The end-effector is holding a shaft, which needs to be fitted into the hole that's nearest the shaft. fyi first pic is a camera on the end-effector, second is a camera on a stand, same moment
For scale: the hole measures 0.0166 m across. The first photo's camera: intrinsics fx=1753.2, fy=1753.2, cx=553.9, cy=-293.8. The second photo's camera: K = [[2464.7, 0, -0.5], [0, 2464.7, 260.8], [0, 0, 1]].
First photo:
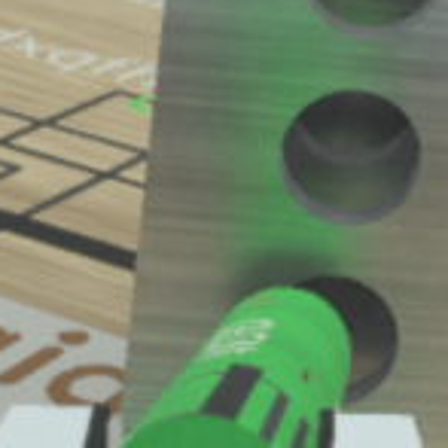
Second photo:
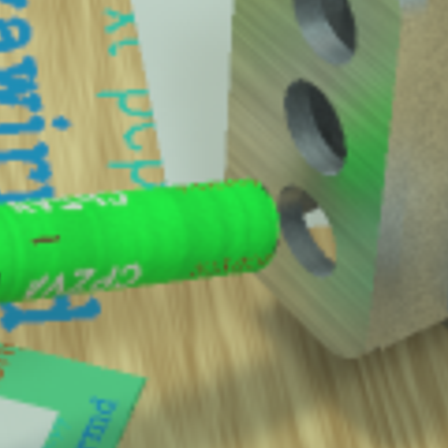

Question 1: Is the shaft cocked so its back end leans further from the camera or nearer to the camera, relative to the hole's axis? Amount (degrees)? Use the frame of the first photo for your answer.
nearer, 18°

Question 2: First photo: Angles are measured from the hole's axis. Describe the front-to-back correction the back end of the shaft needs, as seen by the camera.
Leaning away from the camera

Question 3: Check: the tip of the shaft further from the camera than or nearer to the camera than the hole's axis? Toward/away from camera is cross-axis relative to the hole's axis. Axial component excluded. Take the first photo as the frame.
nearer

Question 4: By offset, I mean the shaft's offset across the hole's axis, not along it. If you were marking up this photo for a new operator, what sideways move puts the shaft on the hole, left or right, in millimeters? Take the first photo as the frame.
Right, 5.2 mm
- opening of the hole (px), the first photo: [328, 342]
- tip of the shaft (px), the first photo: [281, 359]
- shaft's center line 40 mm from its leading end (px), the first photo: [245, 429]
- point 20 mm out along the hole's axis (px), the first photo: [321, 430]
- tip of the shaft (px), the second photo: [249, 225]
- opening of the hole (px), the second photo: [306, 231]
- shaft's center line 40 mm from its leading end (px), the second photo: [48, 248]
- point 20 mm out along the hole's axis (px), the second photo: [207, 276]
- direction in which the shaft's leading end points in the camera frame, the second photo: [0.85, -0.10, 0.52]
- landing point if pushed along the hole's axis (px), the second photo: [288, 207]
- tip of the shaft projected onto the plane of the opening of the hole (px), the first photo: [285, 327]
